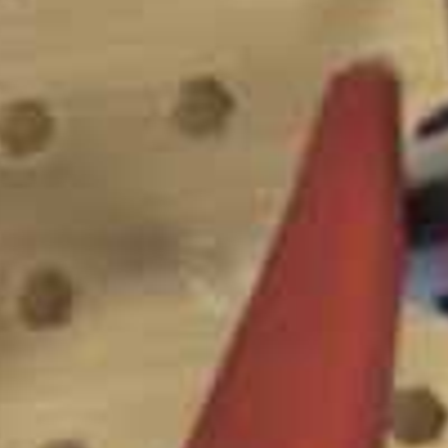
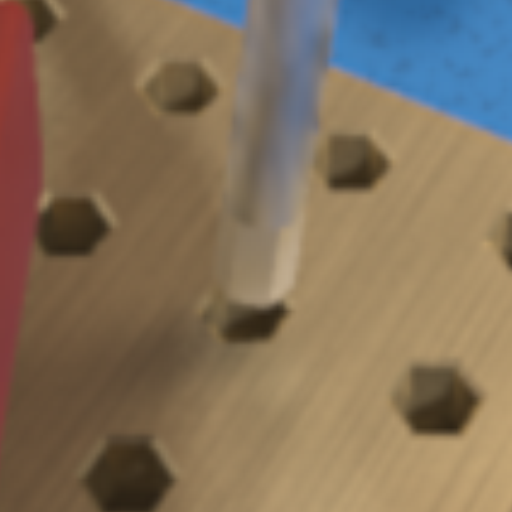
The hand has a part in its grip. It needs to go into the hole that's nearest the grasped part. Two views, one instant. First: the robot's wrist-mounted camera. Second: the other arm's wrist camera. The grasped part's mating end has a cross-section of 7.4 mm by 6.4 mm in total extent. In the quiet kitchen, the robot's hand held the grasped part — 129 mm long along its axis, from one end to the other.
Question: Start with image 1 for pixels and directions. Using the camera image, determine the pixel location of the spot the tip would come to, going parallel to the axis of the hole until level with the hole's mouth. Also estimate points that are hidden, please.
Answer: (217, 283)
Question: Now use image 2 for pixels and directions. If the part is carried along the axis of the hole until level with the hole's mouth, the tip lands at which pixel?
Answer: (253, 315)
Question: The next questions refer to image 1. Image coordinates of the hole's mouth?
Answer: (221, 273)
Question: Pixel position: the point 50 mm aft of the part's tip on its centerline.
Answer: (335, 252)
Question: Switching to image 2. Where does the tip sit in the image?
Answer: (252, 283)
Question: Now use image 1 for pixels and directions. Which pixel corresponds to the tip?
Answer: (217, 282)
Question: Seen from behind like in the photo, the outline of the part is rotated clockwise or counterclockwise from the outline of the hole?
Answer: clockwise
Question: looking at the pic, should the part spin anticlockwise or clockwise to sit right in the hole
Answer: anticlockwise
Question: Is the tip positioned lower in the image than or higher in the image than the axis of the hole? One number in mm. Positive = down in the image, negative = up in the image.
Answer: 1.2
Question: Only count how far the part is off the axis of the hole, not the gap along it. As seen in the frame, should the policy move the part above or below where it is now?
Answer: Above
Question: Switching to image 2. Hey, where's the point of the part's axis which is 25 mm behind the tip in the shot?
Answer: (283, 66)
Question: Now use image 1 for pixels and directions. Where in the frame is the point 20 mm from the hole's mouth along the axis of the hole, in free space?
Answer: (218, 267)
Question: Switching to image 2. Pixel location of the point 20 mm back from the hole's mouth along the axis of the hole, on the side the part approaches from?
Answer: (241, 173)
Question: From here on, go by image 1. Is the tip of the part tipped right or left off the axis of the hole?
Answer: left
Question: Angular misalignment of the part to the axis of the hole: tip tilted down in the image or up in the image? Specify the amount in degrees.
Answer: down, 1°
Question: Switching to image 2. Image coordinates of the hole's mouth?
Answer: (246, 307)
